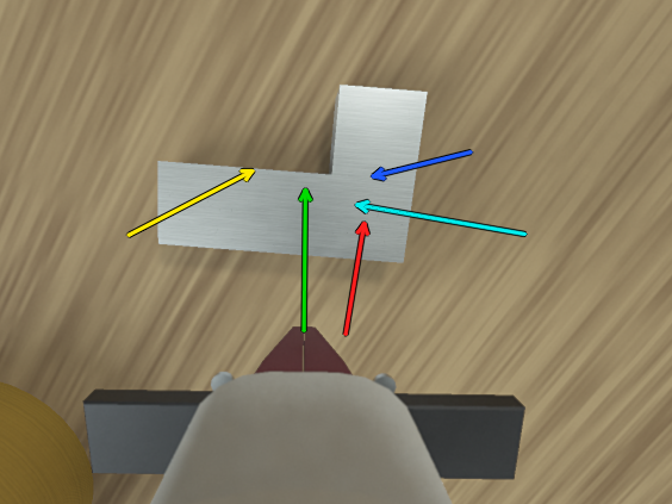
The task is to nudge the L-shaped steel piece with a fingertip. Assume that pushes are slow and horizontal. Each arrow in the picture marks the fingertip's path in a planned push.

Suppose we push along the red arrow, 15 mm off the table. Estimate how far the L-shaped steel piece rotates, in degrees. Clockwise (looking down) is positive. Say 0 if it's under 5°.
-14
